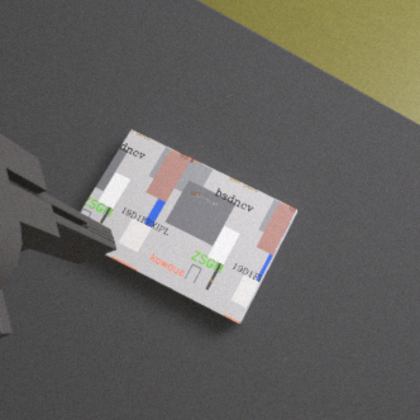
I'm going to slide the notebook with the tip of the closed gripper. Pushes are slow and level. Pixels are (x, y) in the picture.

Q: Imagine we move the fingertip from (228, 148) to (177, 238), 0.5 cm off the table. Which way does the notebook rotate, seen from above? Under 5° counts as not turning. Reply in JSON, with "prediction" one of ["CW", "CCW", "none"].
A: {"prediction": "none"}

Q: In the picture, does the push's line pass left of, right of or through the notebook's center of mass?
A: Through it

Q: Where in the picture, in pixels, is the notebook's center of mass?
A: (184, 223)

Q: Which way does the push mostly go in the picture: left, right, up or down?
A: down
